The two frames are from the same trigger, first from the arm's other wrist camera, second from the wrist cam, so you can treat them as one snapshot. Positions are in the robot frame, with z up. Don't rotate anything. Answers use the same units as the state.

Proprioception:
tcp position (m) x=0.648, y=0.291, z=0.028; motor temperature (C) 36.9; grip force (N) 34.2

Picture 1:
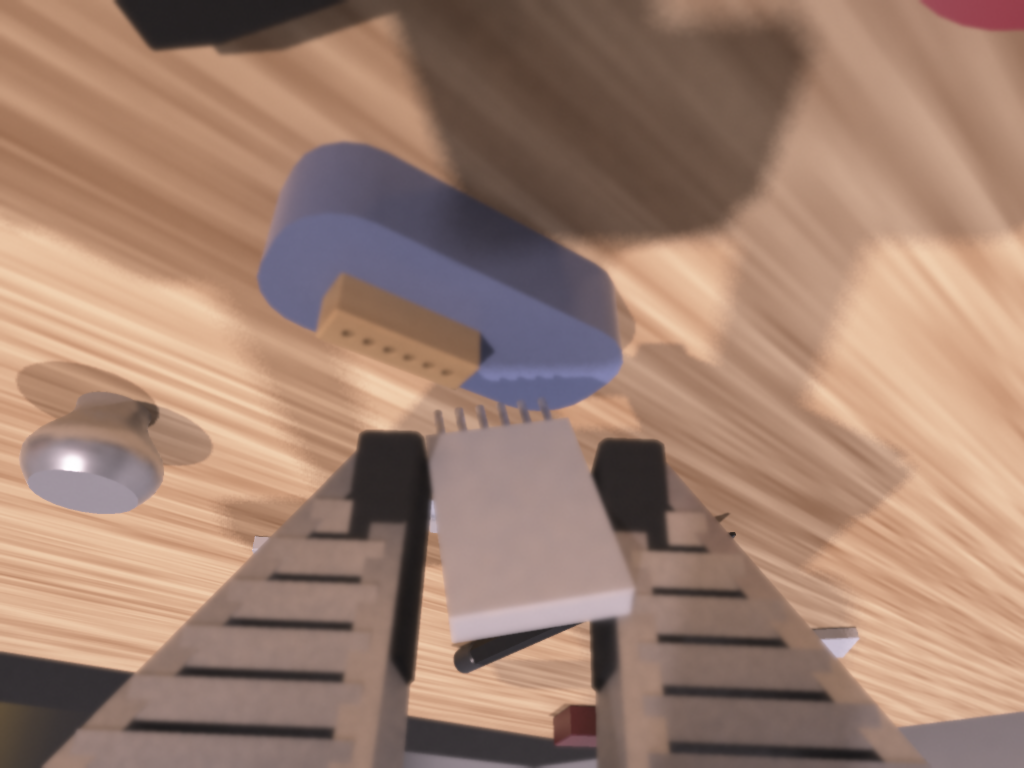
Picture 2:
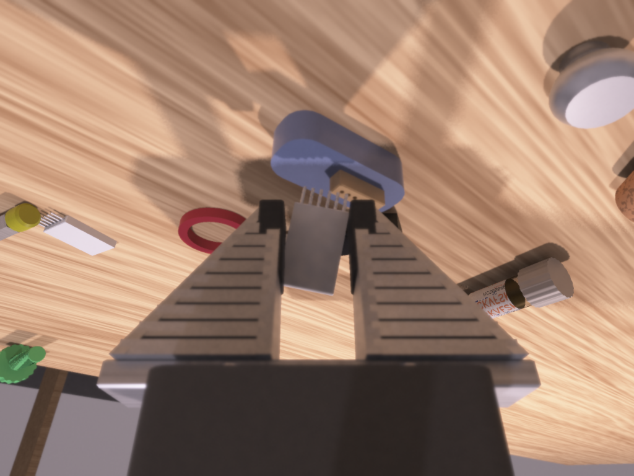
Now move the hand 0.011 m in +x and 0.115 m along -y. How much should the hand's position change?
x=0.011, y=-0.115, z=0.000
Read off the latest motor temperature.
36.9 C
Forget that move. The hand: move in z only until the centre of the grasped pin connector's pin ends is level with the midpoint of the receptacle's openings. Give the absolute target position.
x=0.648, y=0.291, z=0.026
